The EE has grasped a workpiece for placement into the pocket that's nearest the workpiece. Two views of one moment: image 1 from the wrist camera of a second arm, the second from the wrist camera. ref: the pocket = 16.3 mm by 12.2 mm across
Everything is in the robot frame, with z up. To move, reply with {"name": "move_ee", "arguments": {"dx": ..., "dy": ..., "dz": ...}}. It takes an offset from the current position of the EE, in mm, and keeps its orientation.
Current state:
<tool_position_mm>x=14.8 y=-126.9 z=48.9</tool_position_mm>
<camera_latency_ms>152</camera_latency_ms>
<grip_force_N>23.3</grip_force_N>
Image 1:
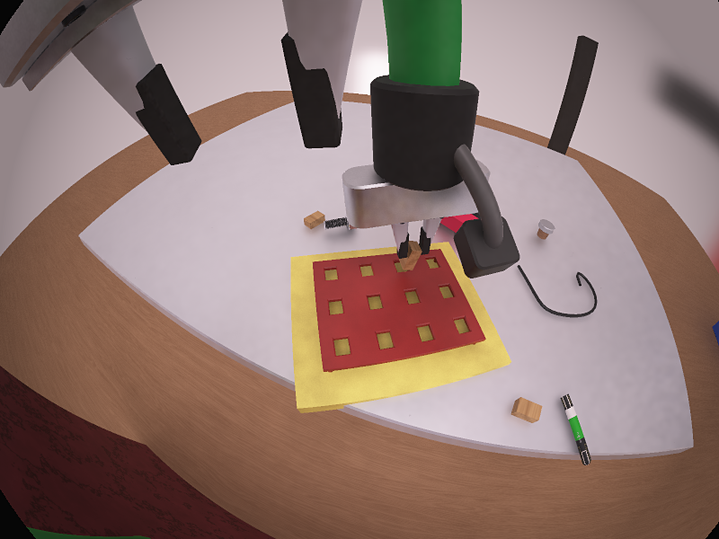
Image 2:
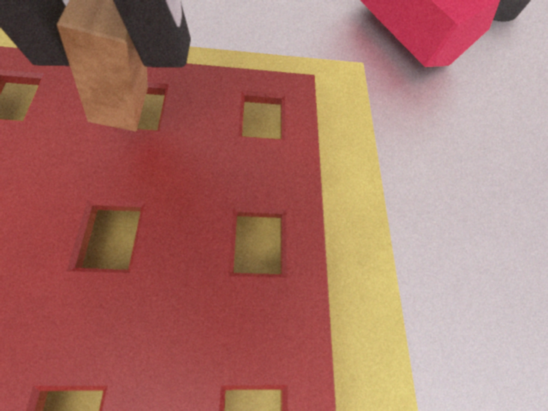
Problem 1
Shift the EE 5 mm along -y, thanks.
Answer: {"name": "move_ee", "arguments": {"dx": 0.0, "dy": -5.0, "dz": 0.0}}

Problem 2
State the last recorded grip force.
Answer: 23.3 N
